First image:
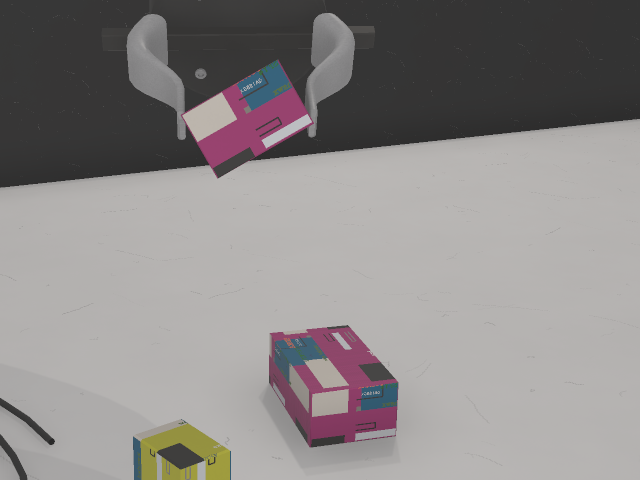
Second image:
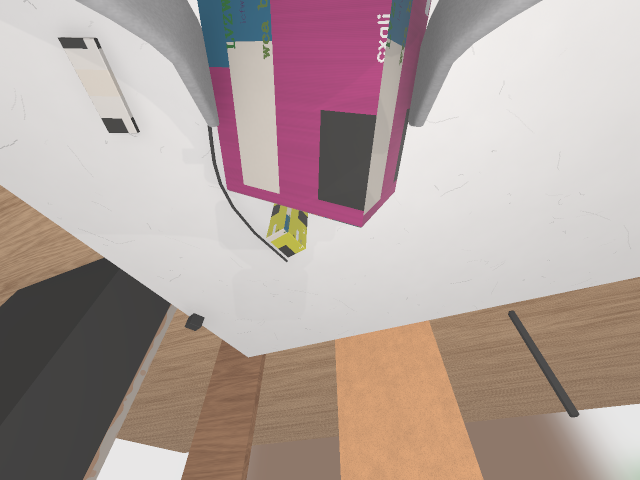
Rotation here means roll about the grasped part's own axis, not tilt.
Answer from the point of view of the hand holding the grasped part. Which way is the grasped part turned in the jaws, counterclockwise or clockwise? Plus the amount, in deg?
29° clockwise
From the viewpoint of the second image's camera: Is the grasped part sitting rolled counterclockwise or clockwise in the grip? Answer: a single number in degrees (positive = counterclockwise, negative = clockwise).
-29
